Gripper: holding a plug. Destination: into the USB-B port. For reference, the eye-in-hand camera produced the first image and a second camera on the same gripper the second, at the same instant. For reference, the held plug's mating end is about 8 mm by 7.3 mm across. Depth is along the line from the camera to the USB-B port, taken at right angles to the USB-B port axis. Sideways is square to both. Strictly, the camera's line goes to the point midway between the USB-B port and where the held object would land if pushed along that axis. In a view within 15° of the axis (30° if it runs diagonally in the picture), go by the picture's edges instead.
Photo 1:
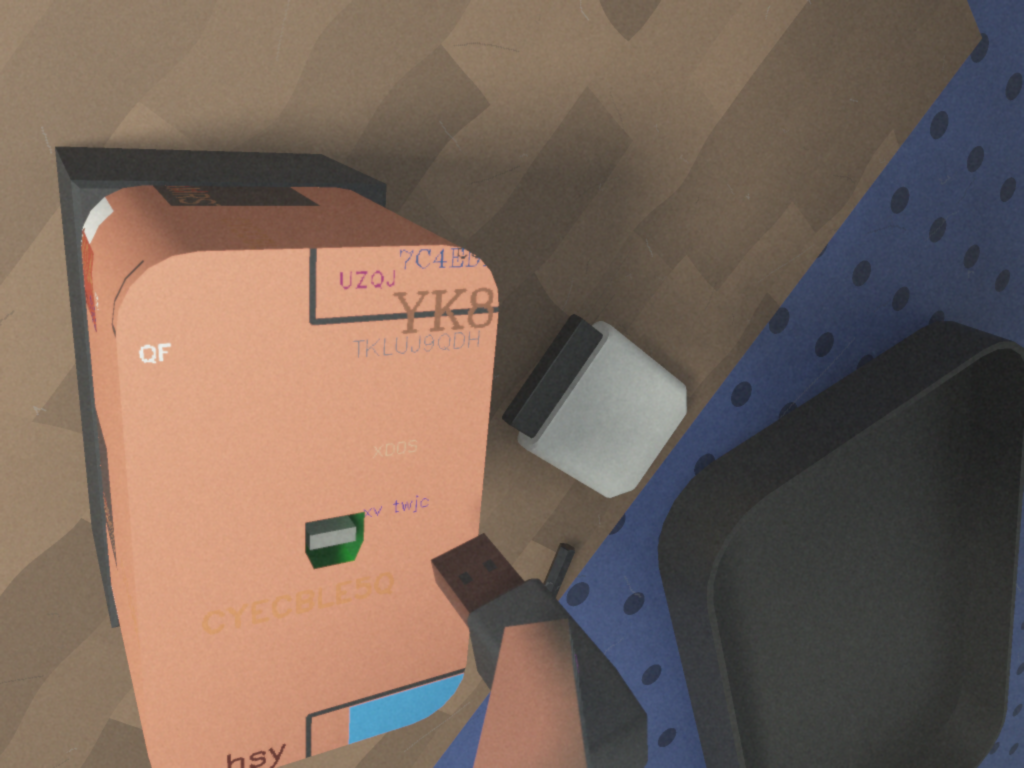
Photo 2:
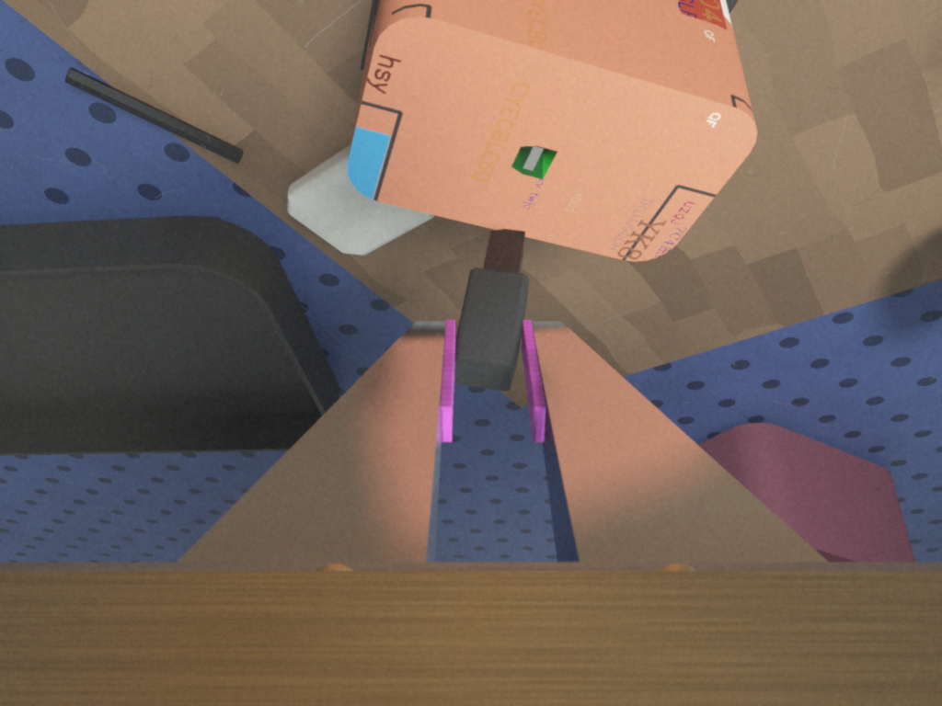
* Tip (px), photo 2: [507, 241]
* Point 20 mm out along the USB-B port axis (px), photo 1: [391, 627]
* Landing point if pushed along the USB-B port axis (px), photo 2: [508, 205]

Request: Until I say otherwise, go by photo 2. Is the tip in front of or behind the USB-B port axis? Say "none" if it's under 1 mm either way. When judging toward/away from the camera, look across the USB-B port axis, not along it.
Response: Behind

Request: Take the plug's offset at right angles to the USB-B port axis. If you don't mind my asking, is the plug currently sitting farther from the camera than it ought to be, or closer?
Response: farther
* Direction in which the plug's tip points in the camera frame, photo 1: [-0.51, -0.46, 0.72]
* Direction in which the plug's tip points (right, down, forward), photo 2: [0.16, -0.83, 0.53]

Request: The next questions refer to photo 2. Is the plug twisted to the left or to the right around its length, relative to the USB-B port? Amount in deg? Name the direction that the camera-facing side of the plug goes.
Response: 17 deg left

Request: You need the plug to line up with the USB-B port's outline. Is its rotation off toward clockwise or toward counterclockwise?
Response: It's off toward counterclockwise.
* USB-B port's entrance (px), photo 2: [533, 161]

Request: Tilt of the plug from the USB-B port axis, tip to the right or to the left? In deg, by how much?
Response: 7 deg right

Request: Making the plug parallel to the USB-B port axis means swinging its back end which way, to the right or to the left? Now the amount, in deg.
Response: 7 deg right
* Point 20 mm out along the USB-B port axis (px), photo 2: [533, 234]
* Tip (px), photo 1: [460, 564]

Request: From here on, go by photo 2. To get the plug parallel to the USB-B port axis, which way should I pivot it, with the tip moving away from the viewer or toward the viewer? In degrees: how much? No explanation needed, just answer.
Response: 0 deg
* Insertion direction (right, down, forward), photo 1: [-0.49, -0.36, 0.80]
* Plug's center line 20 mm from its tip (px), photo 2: [493, 316]
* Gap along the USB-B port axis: 10.2 mm
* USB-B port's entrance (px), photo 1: [335, 541]
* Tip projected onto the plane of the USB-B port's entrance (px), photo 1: [428, 526]

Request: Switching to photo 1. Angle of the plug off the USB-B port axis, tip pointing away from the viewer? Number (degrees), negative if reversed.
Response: -7

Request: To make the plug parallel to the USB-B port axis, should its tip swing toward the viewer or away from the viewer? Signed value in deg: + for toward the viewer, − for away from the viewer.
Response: -7

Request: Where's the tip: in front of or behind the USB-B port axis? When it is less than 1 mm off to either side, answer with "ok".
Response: Behind
